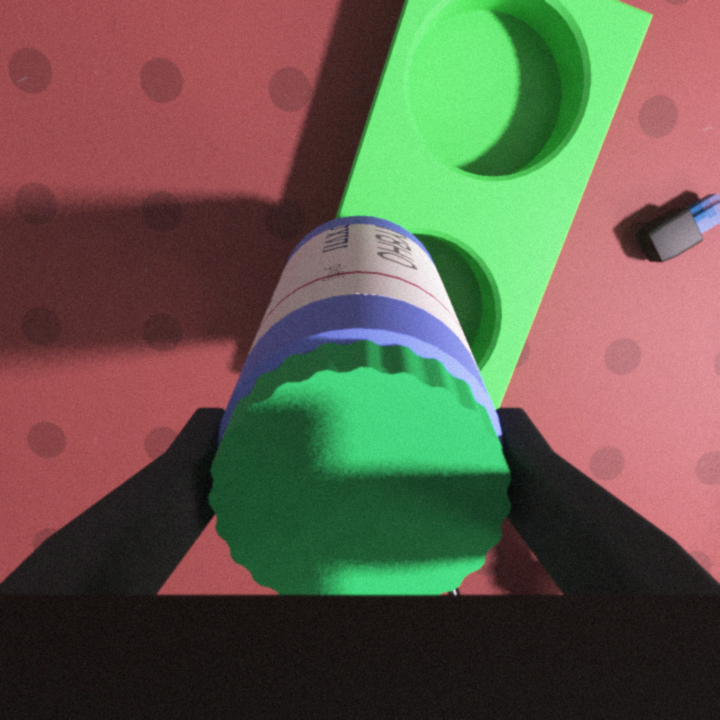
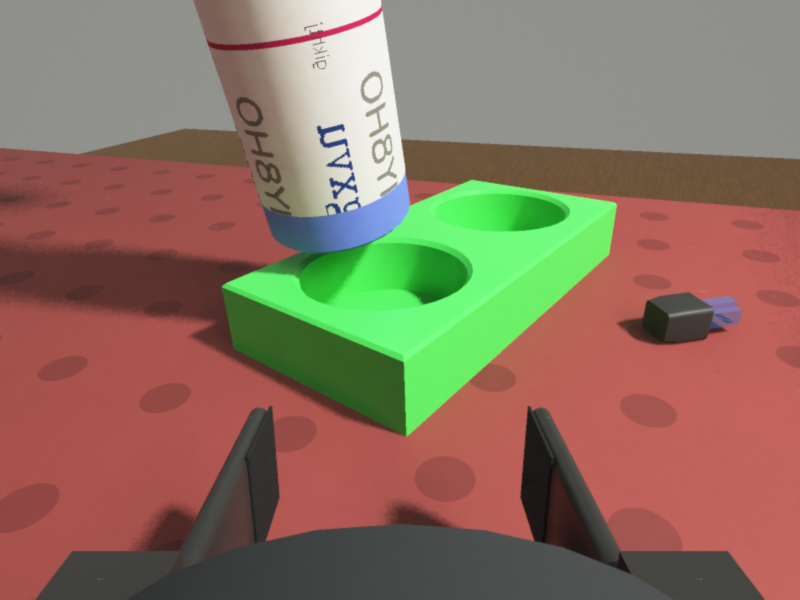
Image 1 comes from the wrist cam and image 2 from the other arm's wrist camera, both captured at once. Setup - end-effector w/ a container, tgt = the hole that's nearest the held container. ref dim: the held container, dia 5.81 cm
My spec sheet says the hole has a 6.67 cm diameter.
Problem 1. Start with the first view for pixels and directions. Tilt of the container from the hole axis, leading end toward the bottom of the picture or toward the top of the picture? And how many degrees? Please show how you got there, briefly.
Leading end at [360, 293]
50 mm back along its center line: [360, 345]
If it were straight, that would be at [367, 310]
The difference has a component of 36.1 px toward the bottom of the picture
At about 3.39 px/mm, that's 36.1 / 3.39 = 10.6 mm
Its back end leans asin(10.6 / 50) = 12° that way, so its leading end points toward the top of the picture
So: Up, 12°
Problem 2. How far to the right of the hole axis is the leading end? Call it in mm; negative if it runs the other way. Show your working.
Leading end at [360, 293], hole at [414, 318]
Gap along the axis ≈ 15.6 mm
Pushed straight in, it lands at [358, 289]
Its miss has a component of 56.5 px left
Scale that way ≈ 2.51 px/mm
Offset = 56.5 / 2.51 = 22.5 mm
So: -22.5
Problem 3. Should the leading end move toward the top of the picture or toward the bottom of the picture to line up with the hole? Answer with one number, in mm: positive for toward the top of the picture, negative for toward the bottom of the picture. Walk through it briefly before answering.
Leading end at [360, 293], hole at [414, 318]
Gap along the axis ≈ 15.6 mm
Pushed straight in, it lands at [358, 289]
Its miss has a component of 28.9 px toward the top of the picture
Scale that way ≈ 2.51 px/mm
Offset = 28.9 / 2.51 = 11.5 mm
So: -11.5
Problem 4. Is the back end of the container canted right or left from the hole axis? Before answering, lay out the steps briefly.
Leading end at [360, 293]
50 mm back along its center line: [360, 345]
If it were straight, that would be at [367, 310]
The difference has a component of 6.9 px left
At about 3.42 px/mm, that's 6.9 / 3.42 = 2.0 mm
Its back end leans asin(2.0 / 50) = 2° that way, so its leading end points right
So: Left
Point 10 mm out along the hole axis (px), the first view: [418, 321]
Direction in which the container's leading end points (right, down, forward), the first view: [0.00, -0.41, 0.91]
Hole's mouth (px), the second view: [383, 268]
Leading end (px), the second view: [340, 217]
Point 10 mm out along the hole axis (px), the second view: [382, 244]
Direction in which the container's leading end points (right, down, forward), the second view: [0.14, 0.78, 0.61]
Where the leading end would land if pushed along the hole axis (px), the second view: [343, 252]
